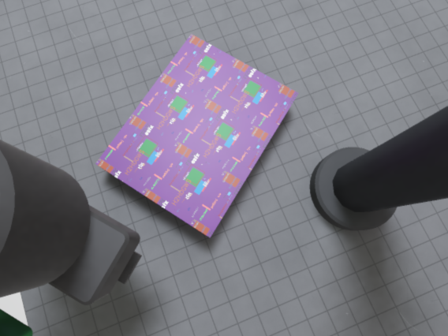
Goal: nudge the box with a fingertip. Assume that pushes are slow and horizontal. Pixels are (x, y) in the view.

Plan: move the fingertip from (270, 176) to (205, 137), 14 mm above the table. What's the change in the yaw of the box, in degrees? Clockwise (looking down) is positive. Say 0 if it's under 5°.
0
